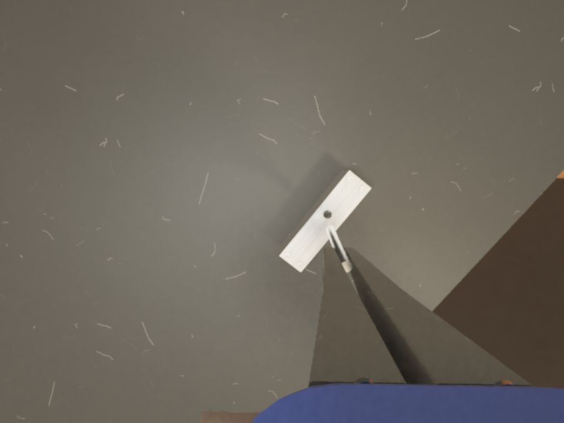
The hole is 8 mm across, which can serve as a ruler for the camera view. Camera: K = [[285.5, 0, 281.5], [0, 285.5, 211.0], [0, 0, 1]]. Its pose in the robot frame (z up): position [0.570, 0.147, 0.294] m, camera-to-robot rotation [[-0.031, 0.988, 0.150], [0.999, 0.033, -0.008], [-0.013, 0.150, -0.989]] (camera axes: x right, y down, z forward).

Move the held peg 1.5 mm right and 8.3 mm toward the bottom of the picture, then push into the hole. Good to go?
No. That move goes the wrong way. Swing the held peg's rear end 5° toward the top of the picture, pivoting on its tip. Shift the held peg 1.5 mm right and 8.3 mm toward the top of the picture. Then slide it straight in.
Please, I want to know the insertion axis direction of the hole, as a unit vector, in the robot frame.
[0.00, 0.00, -1.00]
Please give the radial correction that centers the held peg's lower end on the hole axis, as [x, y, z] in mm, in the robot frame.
[-8.4, 1.2, 0.0]
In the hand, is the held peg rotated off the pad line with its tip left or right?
right
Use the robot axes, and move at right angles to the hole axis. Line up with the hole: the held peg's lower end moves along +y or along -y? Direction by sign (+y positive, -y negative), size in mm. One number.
+1.2
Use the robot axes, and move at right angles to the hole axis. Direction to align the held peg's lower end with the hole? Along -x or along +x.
-x
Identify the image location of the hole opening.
[327, 214]
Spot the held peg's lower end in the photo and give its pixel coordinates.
[330, 229]
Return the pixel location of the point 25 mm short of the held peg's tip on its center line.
[334, 239]
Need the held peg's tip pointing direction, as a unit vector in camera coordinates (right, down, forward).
[0.04, -0.23, 0.97]
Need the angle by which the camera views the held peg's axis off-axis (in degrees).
18°
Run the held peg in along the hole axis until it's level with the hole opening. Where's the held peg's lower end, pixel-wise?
[325, 223]
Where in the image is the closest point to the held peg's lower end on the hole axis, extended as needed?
[332, 219]
